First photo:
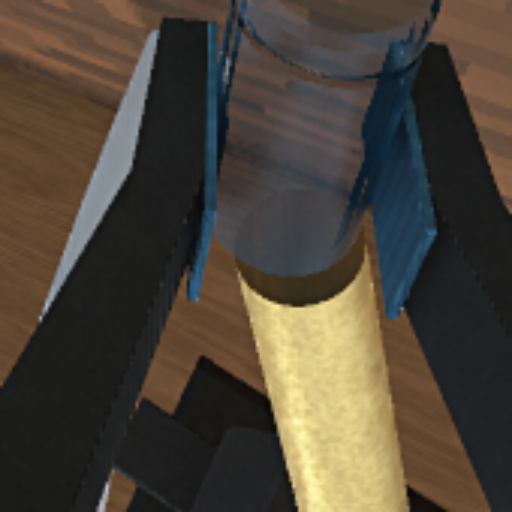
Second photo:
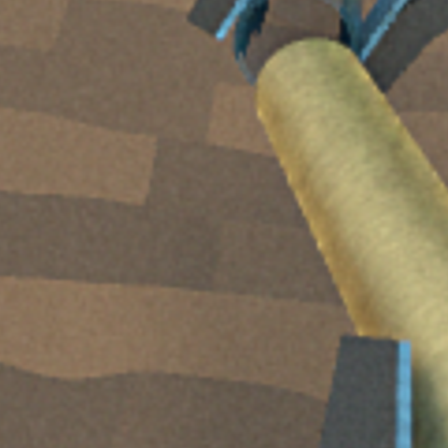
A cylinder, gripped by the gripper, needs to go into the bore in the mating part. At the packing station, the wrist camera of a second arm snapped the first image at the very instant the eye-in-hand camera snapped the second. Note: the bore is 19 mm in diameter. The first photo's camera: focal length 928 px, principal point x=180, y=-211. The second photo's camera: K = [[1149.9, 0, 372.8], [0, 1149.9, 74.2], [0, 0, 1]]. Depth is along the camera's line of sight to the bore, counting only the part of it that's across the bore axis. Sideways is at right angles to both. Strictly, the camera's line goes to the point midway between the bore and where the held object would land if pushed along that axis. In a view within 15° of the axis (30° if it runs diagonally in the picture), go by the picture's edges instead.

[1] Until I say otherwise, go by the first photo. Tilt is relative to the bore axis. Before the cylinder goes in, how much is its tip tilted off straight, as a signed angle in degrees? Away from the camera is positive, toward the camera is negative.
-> +2°
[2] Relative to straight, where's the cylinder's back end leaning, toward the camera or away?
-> It's leaning toward the camera.
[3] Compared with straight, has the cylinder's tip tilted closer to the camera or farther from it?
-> Farther from the camera.
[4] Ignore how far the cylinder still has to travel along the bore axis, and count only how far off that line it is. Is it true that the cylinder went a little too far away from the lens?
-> Yes
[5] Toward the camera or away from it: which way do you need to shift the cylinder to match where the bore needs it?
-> Toward
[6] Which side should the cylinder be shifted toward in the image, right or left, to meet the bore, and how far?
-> Left, 4.2 mm
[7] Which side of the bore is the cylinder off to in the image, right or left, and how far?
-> Right, 4.2 mm
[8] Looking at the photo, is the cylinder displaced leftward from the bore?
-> No
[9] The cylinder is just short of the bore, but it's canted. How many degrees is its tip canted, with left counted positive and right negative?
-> +18°
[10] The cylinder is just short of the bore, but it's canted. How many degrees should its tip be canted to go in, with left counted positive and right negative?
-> -18°
